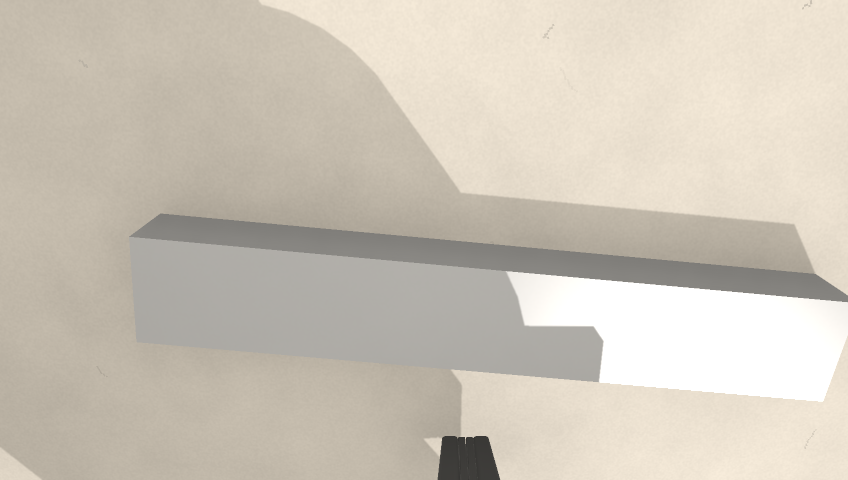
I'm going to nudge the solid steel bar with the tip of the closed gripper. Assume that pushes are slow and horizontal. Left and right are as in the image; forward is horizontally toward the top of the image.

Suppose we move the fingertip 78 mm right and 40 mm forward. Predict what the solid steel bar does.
It slides, and turns counterclockwise by about 10° (seen from above).

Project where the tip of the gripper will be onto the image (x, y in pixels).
(784, 333)

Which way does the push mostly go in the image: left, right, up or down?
right
